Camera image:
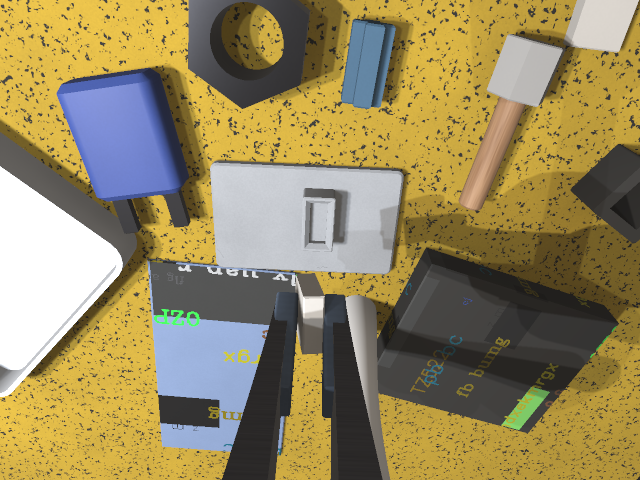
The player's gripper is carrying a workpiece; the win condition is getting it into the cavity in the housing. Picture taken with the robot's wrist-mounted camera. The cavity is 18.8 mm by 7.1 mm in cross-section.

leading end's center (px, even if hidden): [304, 298]
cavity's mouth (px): [318, 225]
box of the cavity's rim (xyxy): [308, 204, 327, 245]
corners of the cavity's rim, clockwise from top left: [310, 204], [327, 205], [325, 245], [308, 245]
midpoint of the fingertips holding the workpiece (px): [310, 306]
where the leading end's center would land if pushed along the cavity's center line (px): [308, 233]
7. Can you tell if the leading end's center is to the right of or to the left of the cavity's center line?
left
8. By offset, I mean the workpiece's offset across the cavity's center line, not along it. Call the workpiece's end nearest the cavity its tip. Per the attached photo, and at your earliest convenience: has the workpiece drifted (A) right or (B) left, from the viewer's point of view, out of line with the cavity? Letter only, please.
B
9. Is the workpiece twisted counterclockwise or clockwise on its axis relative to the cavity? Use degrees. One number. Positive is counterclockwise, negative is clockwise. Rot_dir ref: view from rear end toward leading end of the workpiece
0
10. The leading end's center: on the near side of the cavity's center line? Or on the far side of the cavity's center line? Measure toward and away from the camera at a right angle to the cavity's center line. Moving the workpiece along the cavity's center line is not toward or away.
far side
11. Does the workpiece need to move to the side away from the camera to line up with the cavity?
No
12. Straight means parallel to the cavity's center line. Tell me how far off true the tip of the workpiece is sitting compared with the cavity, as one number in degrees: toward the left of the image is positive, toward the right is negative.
8°
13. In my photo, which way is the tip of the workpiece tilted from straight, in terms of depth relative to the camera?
Away from the camera
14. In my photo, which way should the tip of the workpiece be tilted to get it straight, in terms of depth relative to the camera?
Toward the camera
